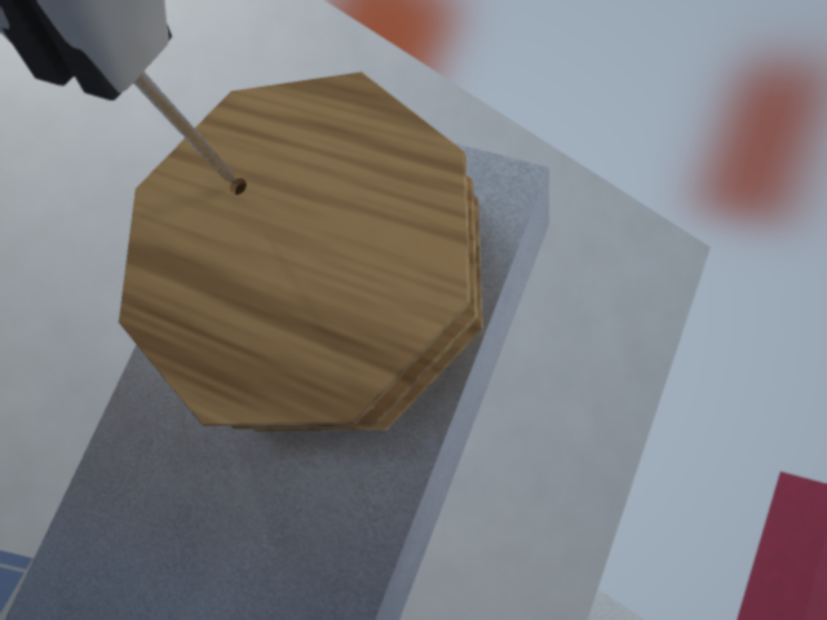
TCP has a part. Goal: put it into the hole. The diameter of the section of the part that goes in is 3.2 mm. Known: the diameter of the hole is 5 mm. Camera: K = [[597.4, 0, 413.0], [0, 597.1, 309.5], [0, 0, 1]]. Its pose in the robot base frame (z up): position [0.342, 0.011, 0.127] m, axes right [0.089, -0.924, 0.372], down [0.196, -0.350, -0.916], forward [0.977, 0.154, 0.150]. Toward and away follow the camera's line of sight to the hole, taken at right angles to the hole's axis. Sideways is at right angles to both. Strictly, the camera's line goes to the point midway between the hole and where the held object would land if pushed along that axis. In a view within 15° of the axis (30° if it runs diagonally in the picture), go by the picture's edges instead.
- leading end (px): (235, 183)
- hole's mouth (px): (238, 186)
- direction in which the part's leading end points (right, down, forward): [0.11, 0.23, 0.97]
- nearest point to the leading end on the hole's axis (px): (235, 183)
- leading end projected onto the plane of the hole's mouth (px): (238, 185)
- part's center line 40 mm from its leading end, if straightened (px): (137, 96)
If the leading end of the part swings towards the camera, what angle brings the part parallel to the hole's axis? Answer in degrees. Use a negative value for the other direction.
5
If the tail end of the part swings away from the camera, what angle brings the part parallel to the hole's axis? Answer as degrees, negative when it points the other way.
5
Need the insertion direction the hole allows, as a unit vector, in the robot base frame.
[0.99, -0.14, 0.00]
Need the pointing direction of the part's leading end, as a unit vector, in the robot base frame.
[1.00, -0.03, -0.02]
